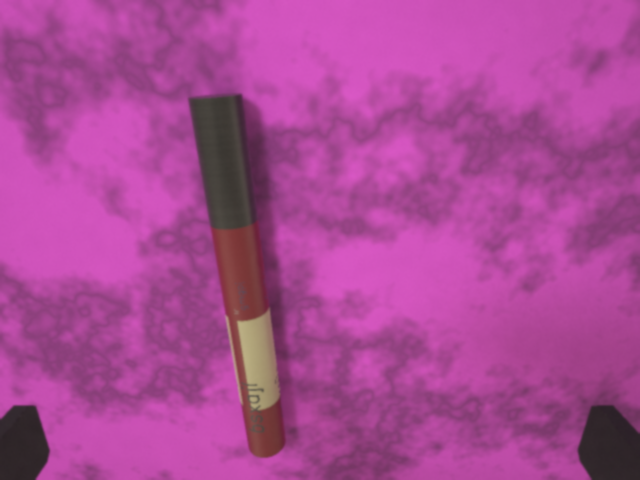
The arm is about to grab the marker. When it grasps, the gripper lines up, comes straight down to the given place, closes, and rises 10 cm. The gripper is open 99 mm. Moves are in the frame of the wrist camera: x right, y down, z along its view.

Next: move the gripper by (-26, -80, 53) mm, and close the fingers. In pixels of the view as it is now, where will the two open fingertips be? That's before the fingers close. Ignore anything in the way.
(69, 91) and (394, 93)

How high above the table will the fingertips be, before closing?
5 mm

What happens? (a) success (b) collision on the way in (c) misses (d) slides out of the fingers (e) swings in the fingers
a

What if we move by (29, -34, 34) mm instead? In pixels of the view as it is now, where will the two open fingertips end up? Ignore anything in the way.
(237, 242) and (612, 244)

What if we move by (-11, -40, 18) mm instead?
(47, 213) and (489, 215)

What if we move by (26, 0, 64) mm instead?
(245, 344) and (543, 344)

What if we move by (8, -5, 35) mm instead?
(160, 351) and (532, 352)

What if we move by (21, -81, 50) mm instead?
(220, 83) and (550, 85)
